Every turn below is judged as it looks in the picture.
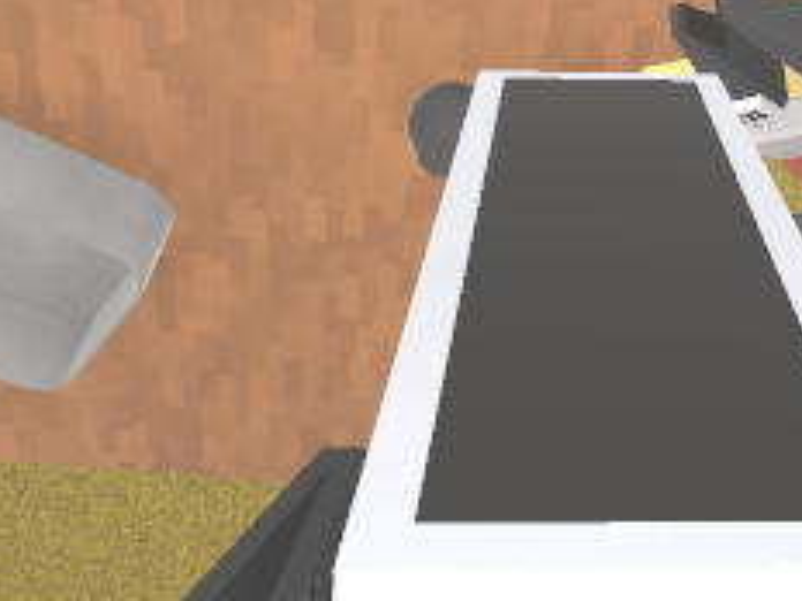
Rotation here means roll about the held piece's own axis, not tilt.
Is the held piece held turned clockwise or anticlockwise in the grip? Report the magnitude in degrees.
2° clockwise
